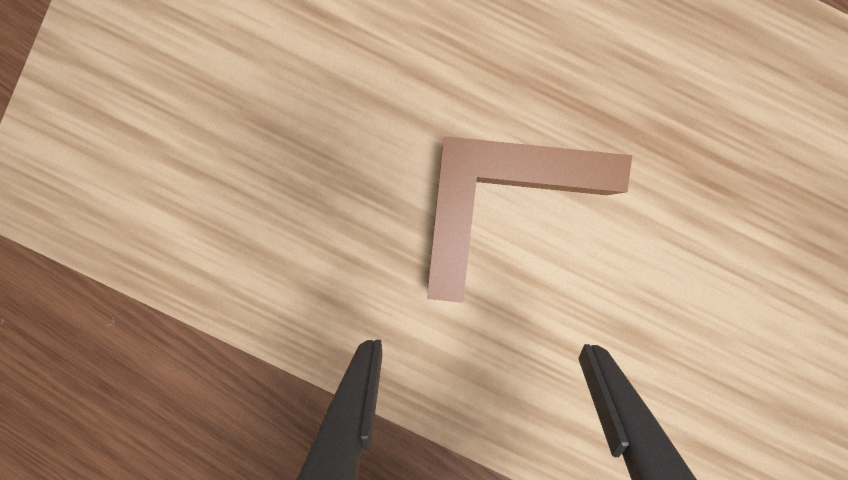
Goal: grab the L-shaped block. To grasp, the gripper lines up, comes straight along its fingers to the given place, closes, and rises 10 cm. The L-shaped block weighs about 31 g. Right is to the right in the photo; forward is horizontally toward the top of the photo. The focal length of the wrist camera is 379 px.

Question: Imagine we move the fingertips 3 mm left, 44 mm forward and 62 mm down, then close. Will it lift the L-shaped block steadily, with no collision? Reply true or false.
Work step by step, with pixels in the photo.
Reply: Open fingertips: (393, 198) and (517, 200)
Their height above the table: 10 mm
Way in: clear.
The fingers overlap it by 12 mm from their tips.
Width at the pads: 15 mm
Once gripped, the pads press on it head-on.
Weight: about 31 g
Center of mass: (497, 196)
The pads can hold that.
Answer: true
